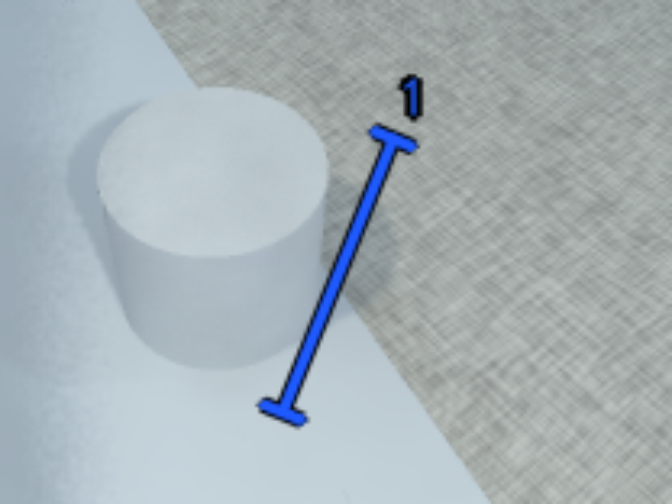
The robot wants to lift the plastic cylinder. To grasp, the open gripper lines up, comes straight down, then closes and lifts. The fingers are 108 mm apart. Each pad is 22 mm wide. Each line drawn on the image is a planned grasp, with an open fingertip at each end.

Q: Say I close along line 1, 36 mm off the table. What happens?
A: It slips out as the fingers close.
